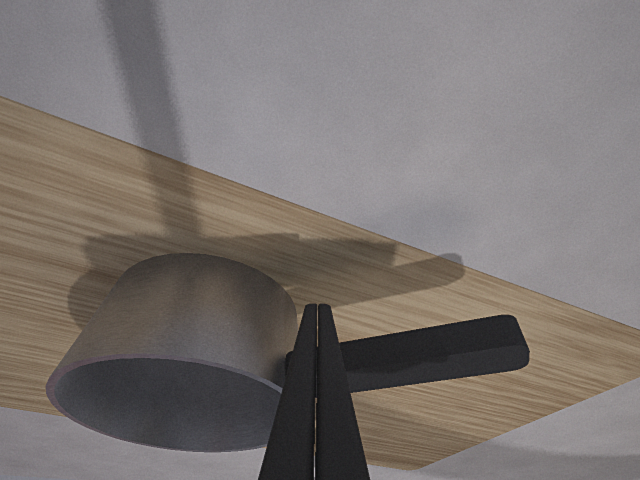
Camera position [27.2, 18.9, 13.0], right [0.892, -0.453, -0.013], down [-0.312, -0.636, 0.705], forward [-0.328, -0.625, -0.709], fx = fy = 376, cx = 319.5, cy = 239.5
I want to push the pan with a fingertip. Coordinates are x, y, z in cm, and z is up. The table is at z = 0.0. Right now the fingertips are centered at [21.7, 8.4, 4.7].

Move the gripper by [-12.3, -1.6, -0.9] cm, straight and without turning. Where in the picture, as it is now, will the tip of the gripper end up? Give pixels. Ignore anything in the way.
[124, 368]

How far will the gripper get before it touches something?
About 3.6 cm

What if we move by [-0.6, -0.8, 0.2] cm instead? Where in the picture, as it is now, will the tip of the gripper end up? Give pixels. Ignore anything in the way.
[312, 326]
